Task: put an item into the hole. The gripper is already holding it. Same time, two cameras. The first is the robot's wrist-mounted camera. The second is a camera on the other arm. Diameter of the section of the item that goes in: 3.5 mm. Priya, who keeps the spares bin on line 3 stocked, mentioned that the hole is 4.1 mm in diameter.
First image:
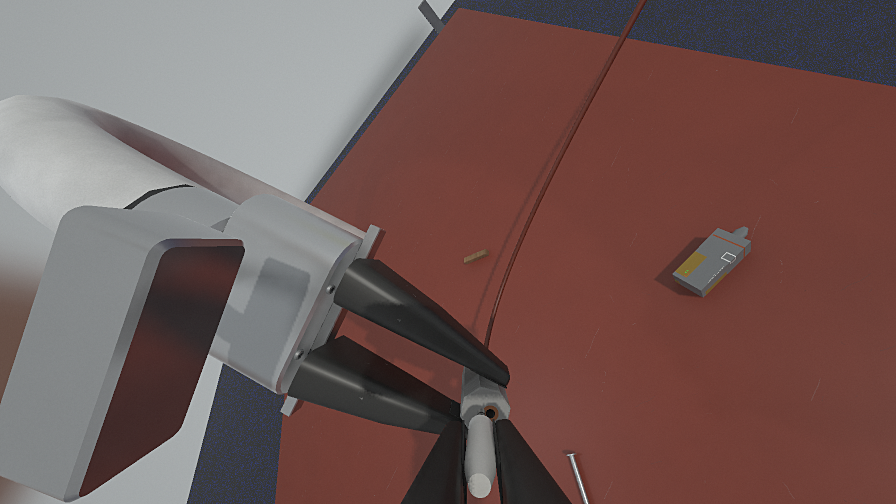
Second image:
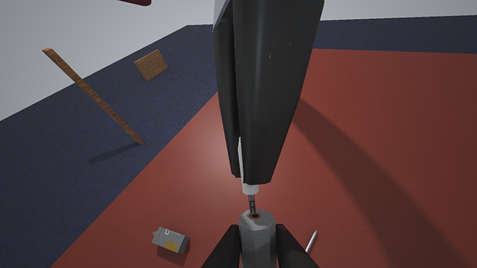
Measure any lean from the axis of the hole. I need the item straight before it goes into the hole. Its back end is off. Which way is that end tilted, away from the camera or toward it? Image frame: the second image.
Toward the camera.
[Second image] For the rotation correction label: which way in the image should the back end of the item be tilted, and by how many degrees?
Right, 3°
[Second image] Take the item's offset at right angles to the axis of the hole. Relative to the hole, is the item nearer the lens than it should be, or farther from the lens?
Nearer
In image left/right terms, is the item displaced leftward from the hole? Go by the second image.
Yes
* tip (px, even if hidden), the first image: (481, 411)
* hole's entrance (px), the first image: (490, 413)
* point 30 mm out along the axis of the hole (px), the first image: (497, 460)
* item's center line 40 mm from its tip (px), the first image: (479, 471)
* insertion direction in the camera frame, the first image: [0.05, 0.02, 1.00]
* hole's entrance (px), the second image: (255, 215)
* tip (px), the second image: (253, 212)
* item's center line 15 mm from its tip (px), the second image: (250, 189)
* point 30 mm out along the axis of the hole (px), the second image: (252, 168)
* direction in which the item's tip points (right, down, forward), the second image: [0.11, 0.98, 0.14]
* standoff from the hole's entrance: 4.9 mm
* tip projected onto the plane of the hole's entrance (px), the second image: (253, 220)
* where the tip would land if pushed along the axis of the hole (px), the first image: (481, 406)
